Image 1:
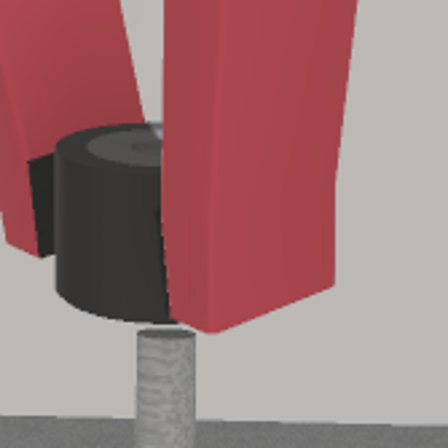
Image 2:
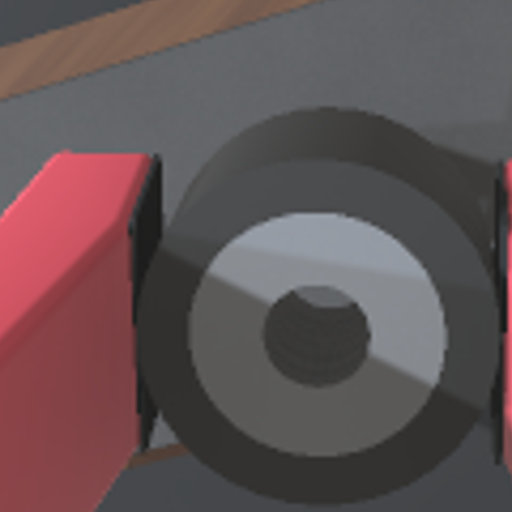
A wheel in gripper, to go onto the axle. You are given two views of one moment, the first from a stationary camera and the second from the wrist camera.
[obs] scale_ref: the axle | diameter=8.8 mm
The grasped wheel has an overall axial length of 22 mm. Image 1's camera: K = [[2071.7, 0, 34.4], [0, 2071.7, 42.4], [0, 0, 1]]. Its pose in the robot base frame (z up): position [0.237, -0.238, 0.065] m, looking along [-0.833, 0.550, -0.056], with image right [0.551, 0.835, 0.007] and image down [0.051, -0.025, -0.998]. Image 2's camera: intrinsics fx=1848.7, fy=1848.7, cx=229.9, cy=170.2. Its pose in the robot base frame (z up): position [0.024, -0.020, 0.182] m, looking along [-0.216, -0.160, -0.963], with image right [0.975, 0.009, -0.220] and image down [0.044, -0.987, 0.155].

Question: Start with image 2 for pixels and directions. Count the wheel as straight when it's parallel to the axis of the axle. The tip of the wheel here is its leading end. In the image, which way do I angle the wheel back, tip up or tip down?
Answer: Tip down

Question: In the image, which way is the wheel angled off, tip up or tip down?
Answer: Tip up

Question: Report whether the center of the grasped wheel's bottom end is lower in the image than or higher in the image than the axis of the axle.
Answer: lower

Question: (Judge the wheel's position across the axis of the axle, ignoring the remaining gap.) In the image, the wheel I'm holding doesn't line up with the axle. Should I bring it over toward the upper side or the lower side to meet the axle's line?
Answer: upper

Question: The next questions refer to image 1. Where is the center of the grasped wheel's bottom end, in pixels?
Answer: (158, 291)

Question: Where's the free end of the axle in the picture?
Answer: (166, 333)

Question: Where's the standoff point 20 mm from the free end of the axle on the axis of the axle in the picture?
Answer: (167, 199)

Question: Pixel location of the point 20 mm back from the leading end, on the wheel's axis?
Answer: (160, 159)

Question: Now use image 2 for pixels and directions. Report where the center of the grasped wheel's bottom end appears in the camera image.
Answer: (330, 262)

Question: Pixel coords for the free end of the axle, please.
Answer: (333, 227)

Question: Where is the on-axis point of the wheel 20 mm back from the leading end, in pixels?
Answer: (317, 329)

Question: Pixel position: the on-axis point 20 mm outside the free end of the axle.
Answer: (296, 269)

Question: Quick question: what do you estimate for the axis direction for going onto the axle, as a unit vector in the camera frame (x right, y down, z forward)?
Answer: [0.22, -0.15, 0.96]

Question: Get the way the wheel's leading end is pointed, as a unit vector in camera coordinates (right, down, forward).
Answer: [0.10, -0.24, 0.97]

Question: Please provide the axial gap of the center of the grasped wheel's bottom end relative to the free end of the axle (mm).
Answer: 6.6 mm

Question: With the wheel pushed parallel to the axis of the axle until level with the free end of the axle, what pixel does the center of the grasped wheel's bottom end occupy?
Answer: (341, 249)

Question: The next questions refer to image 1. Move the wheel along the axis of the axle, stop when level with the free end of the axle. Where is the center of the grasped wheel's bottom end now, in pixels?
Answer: (158, 336)
